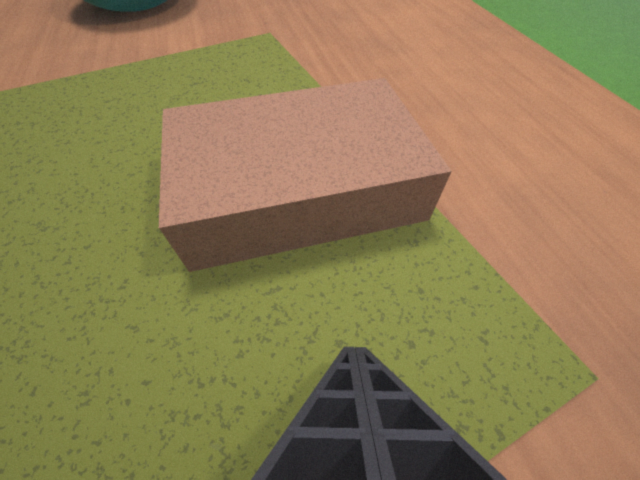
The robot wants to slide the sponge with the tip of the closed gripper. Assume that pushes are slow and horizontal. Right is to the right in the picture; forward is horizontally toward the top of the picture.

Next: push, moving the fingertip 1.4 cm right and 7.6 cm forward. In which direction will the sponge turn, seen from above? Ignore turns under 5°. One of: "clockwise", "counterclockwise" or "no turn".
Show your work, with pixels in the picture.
The push goes from (353, 362) to (374, 183).
In the picture, it goes mostly up.
The center of mass is at (297, 165). Projected to the push's height, it's at (297, 176).
The push's line passes right of the center of mass.
Pushing up, right of the center of mass, turns it counterclockwise.
Answer: counterclockwise
